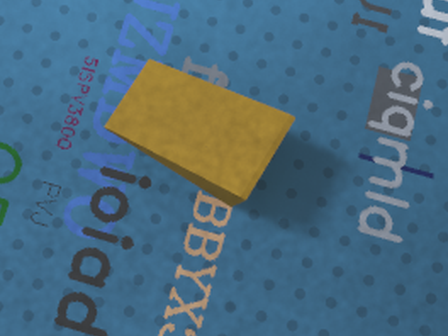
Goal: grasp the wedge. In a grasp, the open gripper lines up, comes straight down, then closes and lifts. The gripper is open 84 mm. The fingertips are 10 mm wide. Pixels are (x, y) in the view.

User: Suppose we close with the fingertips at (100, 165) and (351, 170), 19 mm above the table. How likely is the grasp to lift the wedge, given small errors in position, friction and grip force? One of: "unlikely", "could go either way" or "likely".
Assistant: unlikely
